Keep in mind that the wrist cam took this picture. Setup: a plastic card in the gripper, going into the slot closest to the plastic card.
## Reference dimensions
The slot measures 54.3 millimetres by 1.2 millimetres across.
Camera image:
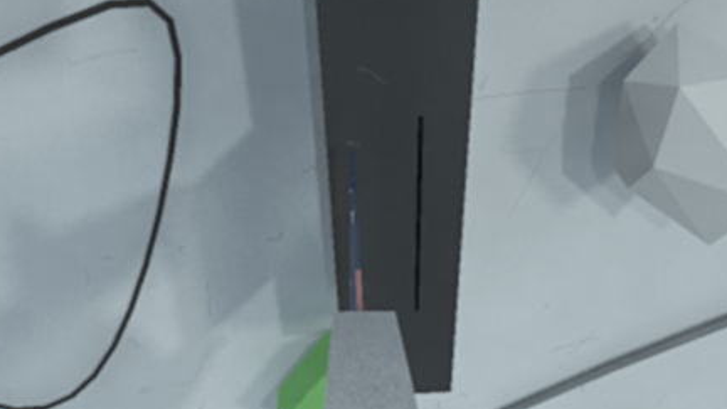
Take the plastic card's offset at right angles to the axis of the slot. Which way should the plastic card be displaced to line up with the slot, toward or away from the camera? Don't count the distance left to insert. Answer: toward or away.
toward
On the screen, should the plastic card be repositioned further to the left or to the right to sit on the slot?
It should be repositioned further to the right.
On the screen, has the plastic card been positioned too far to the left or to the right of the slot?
It has been positioned too far to the left.
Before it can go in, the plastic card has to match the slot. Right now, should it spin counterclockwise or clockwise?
counterclockwise
